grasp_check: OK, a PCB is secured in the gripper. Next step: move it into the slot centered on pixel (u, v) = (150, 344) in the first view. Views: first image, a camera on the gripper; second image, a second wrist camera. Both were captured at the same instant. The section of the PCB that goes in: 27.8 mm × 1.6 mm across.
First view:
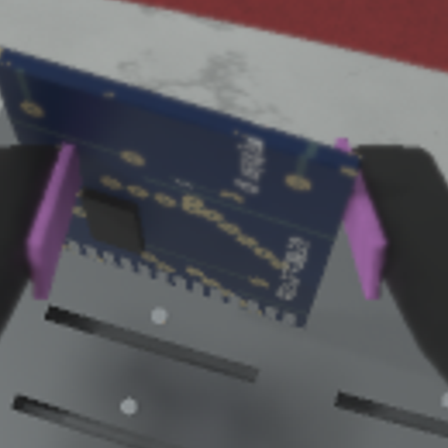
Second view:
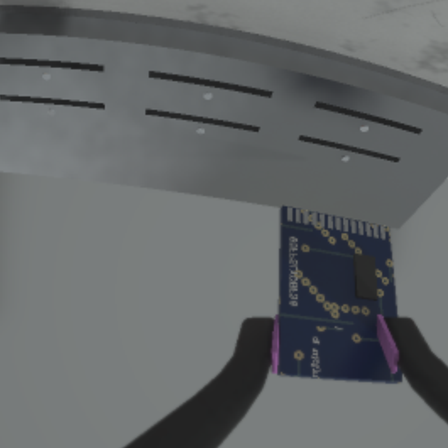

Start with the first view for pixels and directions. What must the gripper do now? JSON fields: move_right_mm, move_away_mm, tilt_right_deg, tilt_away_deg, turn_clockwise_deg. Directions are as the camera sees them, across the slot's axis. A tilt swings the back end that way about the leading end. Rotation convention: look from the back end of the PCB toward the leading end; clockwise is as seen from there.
{"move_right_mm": -4.7, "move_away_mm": -0.9, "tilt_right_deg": 0, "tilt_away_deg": 0, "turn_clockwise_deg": -2}
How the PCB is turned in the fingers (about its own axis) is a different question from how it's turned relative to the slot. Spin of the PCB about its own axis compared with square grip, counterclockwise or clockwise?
clockwise
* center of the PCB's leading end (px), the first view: (182, 281)
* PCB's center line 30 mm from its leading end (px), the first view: (173, 161)
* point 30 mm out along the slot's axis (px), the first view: (133, 266)
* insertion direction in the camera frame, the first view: [0.00, 0.39, 0.92]
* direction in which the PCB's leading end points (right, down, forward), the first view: [0.00, 0.39, 0.92]
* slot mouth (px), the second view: (351, 148)
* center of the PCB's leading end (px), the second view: (336, 217)
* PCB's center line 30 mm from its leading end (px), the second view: (341, 337)
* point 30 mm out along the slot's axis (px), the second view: (358, 249)
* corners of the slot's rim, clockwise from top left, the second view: (300, 135), (400, 158), (397, 162), (297, 140)
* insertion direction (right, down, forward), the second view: [0.00, -0.92, 0.40]
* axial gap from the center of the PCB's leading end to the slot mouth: 20.4 mm
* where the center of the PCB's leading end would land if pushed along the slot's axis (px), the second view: (333, 152)
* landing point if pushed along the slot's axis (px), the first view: (186, 331)
